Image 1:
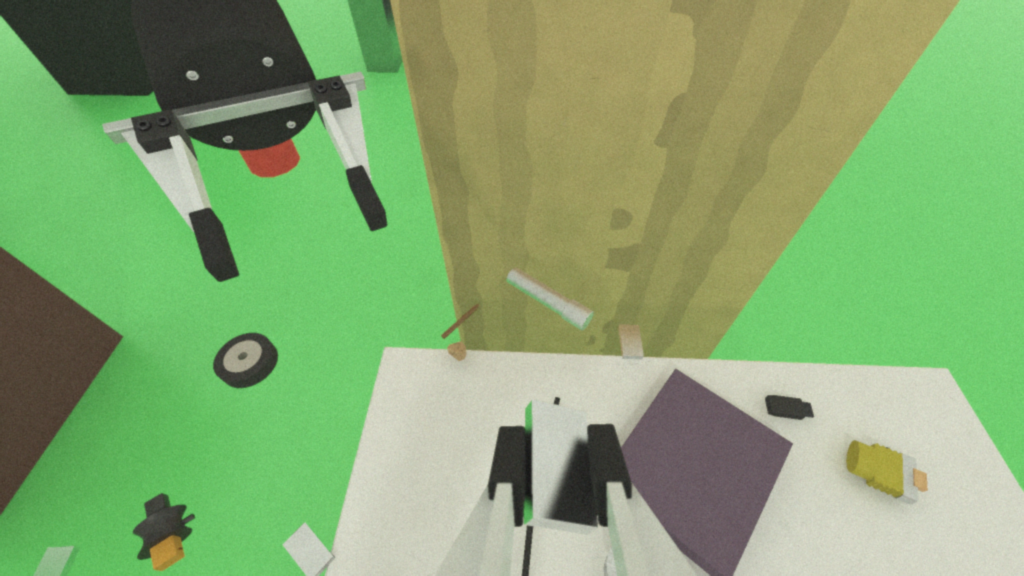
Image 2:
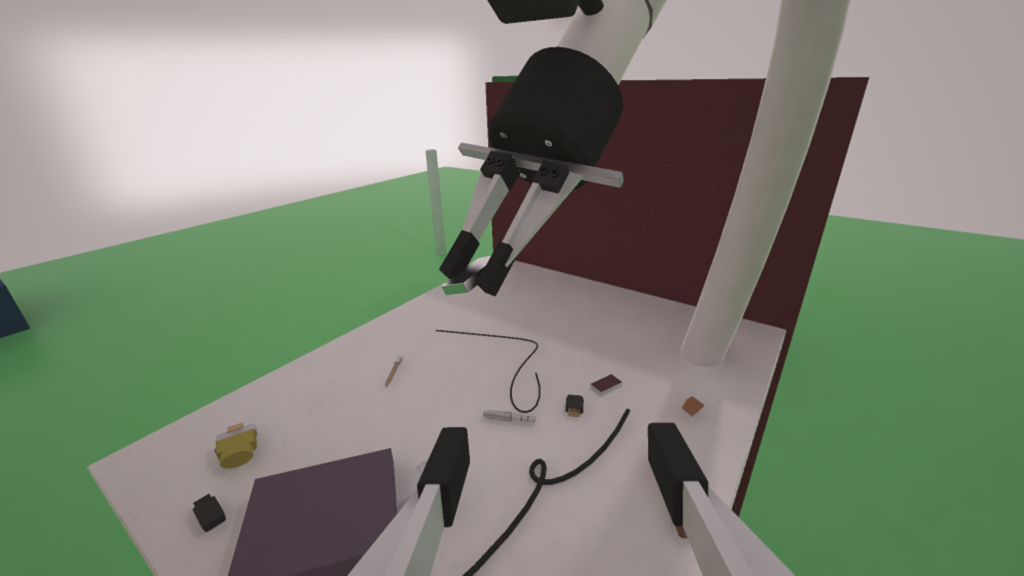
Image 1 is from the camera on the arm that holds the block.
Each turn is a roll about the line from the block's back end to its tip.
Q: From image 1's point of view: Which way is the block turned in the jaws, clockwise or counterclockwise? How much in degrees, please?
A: Clockwise, 26°
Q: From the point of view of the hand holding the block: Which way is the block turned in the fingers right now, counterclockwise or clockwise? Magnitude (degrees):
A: Clockwise, 26°
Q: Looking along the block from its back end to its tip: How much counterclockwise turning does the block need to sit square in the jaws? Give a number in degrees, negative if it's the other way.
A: 26
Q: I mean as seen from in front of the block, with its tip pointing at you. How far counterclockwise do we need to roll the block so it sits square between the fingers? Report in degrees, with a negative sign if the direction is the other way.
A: -26
